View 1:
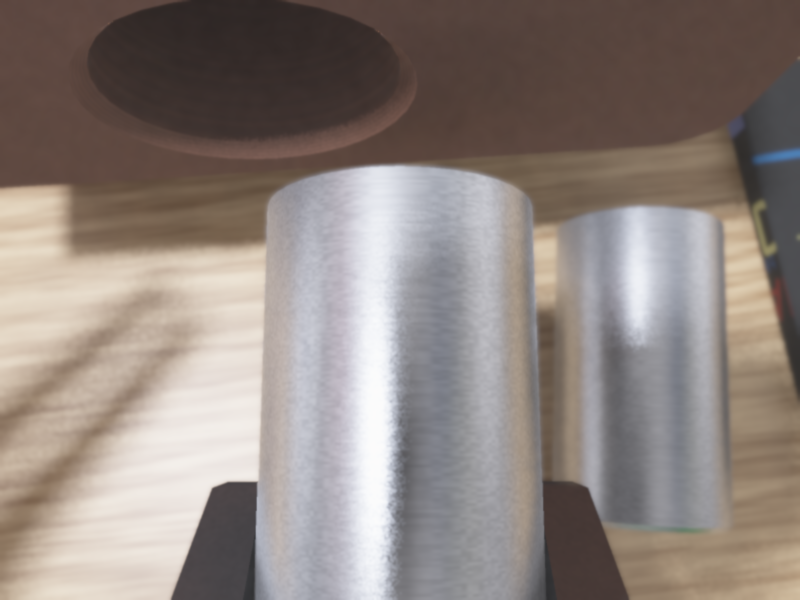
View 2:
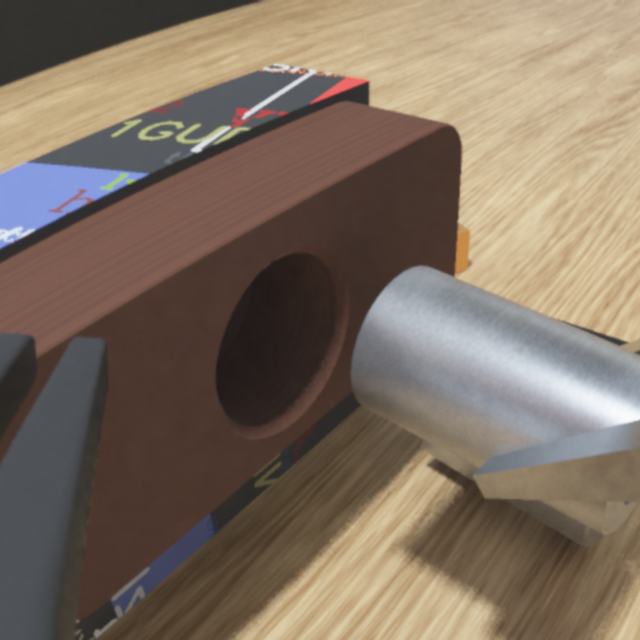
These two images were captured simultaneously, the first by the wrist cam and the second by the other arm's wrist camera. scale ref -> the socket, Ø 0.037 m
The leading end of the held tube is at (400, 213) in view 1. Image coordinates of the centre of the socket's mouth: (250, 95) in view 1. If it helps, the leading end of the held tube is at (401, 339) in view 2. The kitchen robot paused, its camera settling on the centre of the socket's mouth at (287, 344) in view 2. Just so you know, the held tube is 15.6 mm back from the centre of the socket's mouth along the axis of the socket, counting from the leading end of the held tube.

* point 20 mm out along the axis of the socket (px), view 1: (255, 254)
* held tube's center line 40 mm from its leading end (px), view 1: (400, 559)
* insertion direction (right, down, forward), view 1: [-0.07, -0.98, 0.19]
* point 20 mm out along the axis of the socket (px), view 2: (369, 381)
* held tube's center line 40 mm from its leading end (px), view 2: (573, 420)
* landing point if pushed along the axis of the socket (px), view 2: (340, 314)
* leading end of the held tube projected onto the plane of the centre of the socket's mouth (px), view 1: (391, 94)
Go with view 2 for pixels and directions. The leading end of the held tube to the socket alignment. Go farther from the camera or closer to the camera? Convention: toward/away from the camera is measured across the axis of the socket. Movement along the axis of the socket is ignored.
closer
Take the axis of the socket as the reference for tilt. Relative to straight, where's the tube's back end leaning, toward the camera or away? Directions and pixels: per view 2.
It's leaning toward the camera.
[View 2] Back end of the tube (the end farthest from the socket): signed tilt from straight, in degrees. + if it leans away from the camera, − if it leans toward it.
-2.9°
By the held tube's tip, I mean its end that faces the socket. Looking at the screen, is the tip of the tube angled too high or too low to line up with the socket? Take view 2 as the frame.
Too high
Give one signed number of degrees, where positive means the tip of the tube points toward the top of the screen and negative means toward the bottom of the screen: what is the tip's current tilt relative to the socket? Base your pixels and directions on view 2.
2.6
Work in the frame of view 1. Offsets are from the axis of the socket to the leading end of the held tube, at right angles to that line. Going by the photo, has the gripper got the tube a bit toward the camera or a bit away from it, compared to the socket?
A bit away from the camera, 0.8 mm.
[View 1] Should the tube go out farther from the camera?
No
